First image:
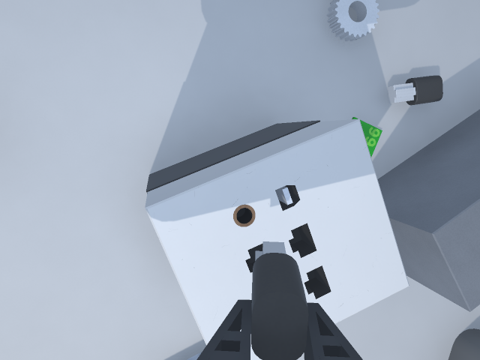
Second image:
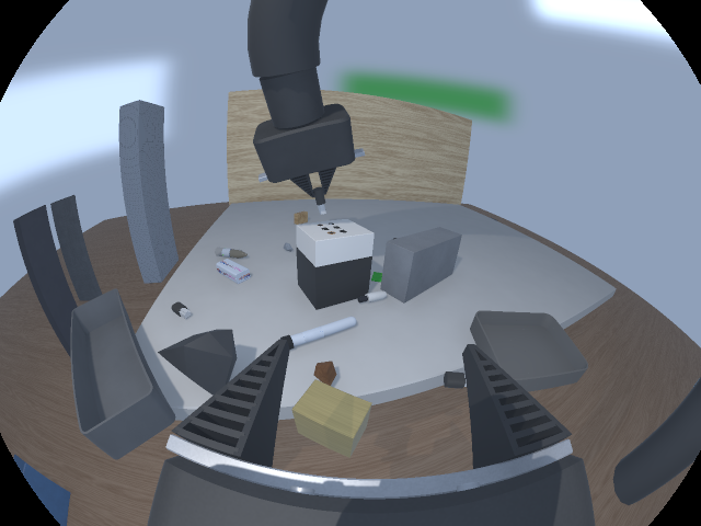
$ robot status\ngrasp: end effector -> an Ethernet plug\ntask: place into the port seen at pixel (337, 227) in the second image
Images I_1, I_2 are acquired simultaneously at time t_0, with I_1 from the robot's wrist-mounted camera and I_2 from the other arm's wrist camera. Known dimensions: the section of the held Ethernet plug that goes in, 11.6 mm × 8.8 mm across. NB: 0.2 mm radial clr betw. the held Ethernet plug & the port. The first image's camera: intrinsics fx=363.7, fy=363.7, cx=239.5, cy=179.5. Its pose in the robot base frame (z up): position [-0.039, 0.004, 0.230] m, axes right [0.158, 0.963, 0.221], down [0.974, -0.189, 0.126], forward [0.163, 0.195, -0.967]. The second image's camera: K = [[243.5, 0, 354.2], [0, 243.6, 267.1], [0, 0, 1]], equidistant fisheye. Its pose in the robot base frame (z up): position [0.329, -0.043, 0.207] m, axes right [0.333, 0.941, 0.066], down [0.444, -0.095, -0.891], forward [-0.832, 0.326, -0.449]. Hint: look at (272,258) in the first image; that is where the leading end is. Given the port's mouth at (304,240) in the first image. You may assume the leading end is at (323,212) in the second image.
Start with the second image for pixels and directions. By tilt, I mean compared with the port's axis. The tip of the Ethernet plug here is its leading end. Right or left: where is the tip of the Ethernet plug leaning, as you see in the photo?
right

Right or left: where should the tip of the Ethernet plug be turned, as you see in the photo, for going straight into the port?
left

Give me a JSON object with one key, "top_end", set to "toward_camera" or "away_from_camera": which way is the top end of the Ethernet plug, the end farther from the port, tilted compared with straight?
{"top_end": "toward_camera"}

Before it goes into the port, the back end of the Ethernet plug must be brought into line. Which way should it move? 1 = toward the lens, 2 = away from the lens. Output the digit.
2

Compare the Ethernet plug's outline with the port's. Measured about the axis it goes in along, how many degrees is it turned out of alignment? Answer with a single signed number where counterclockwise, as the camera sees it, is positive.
-22 degrees

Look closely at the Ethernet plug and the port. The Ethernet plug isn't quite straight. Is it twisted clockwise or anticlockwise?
clockwise
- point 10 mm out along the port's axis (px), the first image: (314,248)
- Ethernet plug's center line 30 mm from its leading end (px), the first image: (278,314)
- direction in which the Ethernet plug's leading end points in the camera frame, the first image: [0.04, -0.23, 0.97]
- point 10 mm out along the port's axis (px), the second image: (337,220)
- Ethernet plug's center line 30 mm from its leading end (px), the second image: (318,192)
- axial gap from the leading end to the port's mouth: 21 mm
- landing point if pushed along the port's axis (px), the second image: (323,227)
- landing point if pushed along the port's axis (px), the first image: (255,239)
